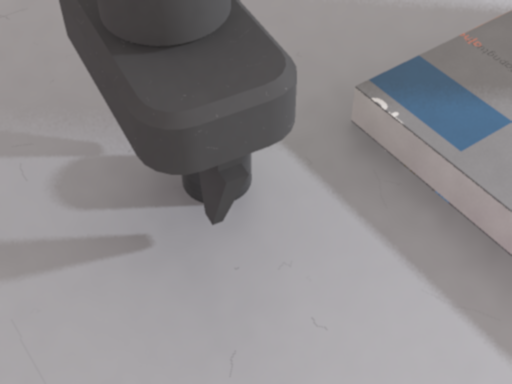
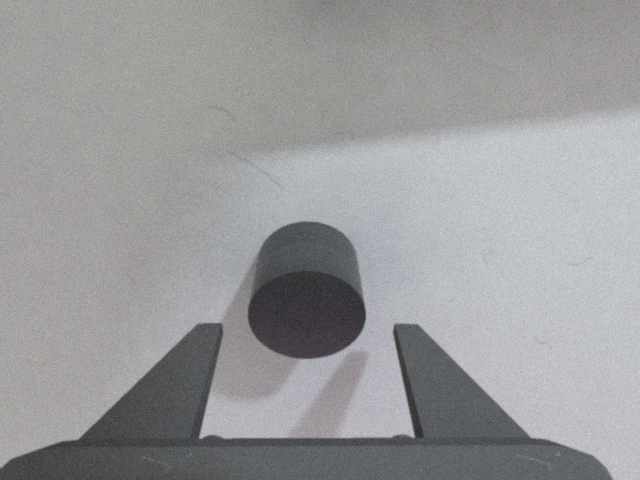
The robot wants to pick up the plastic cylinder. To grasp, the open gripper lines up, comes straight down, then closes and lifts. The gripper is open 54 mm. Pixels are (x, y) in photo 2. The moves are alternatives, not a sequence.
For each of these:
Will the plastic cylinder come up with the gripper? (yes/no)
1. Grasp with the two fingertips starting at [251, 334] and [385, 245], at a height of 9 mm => yes
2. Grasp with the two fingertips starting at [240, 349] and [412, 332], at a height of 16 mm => no
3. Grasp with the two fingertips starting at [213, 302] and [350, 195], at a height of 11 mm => no
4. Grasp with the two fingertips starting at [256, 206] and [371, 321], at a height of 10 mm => yes
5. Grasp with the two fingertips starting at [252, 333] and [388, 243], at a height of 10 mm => yes
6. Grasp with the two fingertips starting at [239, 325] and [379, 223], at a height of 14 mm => yes
